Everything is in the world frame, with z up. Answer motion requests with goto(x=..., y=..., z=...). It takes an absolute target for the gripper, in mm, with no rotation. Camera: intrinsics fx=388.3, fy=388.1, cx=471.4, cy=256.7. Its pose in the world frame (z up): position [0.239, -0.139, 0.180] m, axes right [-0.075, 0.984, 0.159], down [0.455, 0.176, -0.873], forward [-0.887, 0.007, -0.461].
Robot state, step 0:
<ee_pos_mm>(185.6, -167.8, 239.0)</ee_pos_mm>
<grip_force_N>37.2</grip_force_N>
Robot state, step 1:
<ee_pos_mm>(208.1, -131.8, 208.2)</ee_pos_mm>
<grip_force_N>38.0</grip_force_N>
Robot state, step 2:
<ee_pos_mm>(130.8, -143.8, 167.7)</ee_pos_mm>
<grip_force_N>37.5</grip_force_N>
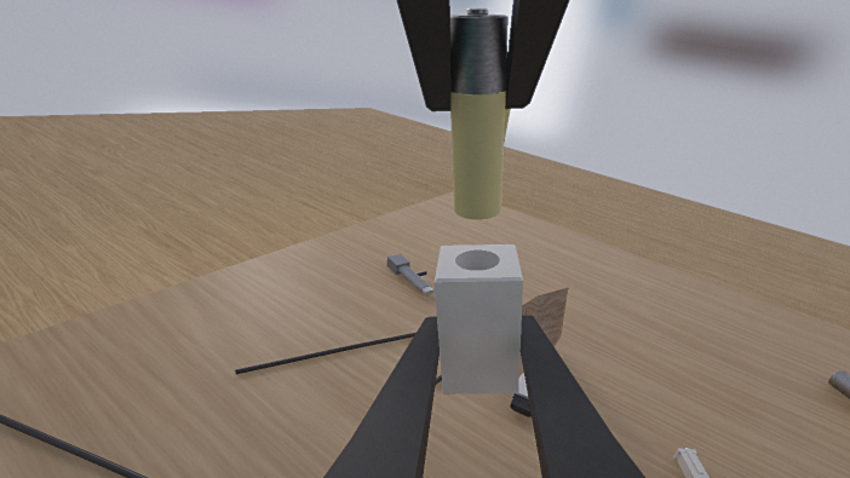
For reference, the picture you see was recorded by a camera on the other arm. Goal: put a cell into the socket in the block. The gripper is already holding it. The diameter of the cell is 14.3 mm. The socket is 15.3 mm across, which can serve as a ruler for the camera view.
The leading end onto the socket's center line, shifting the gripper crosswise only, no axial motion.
goto(x=124.3, y=-144.6, z=167.6)

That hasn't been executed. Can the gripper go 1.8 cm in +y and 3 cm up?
goto(x=130.8, y=-125.8, z=197.7)

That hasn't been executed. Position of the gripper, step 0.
(185.6, -167.8, 239.0)

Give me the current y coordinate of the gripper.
-143.8 mm
